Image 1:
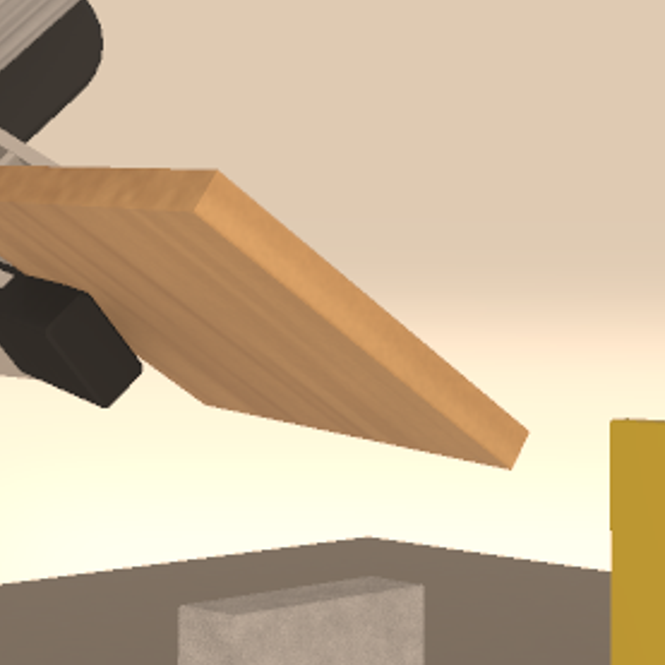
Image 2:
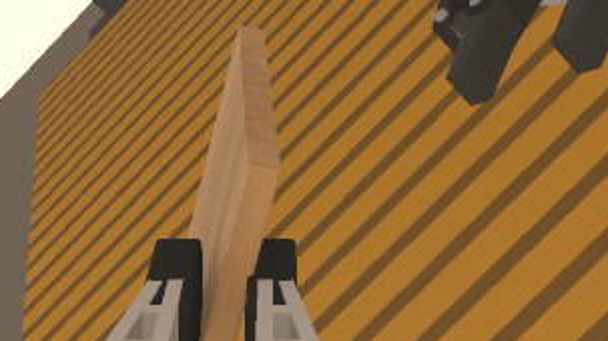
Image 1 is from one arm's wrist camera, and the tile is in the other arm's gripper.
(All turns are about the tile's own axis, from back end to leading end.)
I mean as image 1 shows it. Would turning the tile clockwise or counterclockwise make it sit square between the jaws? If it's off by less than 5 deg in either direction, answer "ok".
clockwise

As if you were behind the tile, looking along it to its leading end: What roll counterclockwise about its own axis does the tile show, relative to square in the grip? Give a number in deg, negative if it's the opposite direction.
-13

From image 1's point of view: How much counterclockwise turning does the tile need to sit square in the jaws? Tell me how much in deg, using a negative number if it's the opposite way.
-13

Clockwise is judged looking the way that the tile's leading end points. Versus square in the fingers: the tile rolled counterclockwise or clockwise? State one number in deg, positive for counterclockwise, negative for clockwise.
-13
